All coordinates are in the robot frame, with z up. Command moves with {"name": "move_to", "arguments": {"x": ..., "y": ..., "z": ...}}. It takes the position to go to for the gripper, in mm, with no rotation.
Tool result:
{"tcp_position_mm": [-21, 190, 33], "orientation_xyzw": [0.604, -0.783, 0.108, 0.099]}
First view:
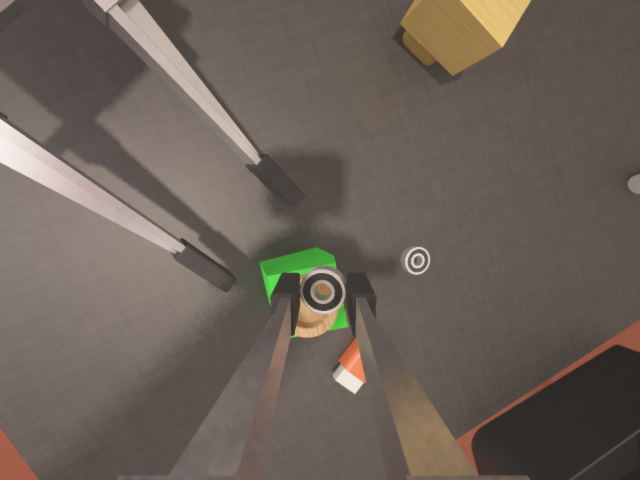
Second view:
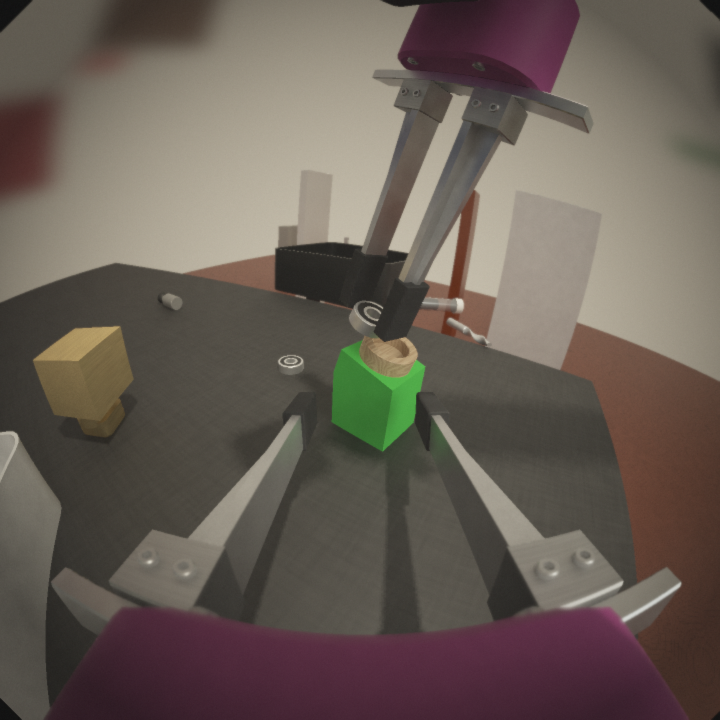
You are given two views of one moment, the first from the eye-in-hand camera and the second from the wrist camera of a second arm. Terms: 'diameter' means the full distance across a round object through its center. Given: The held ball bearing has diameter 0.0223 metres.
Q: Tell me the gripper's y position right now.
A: 190 mm
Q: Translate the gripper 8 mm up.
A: {"name": "move_to", "arguments": {"x": -21, "y": 190, "z": 41}}
